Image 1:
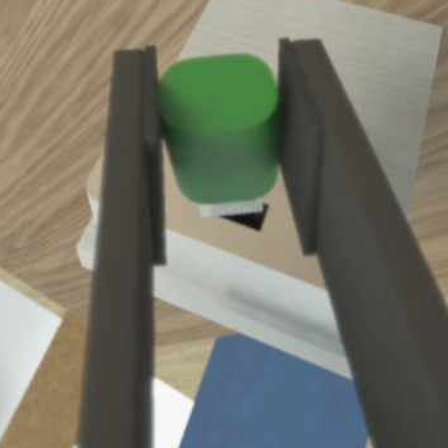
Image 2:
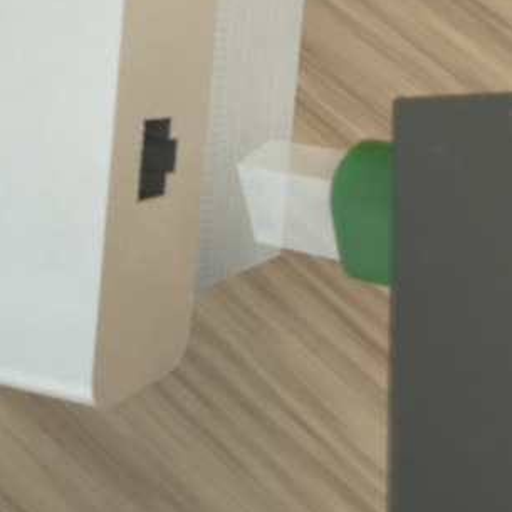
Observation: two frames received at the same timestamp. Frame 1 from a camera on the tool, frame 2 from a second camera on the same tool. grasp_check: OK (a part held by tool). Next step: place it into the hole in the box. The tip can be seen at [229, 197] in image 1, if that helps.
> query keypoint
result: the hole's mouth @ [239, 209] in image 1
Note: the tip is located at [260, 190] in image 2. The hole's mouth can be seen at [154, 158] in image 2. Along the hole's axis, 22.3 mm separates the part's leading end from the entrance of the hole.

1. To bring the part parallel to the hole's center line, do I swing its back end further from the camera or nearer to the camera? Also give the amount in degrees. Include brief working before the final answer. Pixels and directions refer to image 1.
If it were straight, the part would be seen about 28° from end-on
It's seen about 18° from end-on
Its back end leans 28 - 18 = 10° nearer to the camera, so its tip points further from the camera
Answer: Further, 10°

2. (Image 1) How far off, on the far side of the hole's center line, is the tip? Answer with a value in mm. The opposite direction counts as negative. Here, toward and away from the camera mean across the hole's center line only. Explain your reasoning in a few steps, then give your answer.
Image 1: tip at [229, 197], hole at [239, 209]
Image 2: tip at [260, 190], hole at [154, 158]
Let g be the gap along the axis, d the offset away from image 1's camera, and s the offset to the right in image 1
s ≈ -2.2 mm
In image 1 it looks 1.9 mm out along the axis: 0.46 g + 0.89 d + 0.01 s = 1.9
In image 2 it looks 13.6 mm out along the axis: 0.84 g + 0.49 d + 0.24 s = 13.6
Solving: g = 22.3 mm, d = -9.4 mm
Answer: -9.4

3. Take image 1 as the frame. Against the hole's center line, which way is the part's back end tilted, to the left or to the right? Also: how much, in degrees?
Left, 3°

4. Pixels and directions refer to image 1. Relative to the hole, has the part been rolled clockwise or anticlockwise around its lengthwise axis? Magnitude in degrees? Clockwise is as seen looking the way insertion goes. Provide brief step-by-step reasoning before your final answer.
Across its tip, its midline runs from [199, 200] to [260, 194]
Matched to the hole, that would run from [201, 186] to [258, 207]
So it's rolled about 26° anticlockwise
Answer: Anticlockwise, 26°
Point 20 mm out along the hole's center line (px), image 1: [243, 161]
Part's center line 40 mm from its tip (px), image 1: [218, 103]
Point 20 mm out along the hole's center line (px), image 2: [278, 176]
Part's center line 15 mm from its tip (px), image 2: [359, 208]
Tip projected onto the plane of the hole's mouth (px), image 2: [112, 168]
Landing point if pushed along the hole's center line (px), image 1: [226, 248]
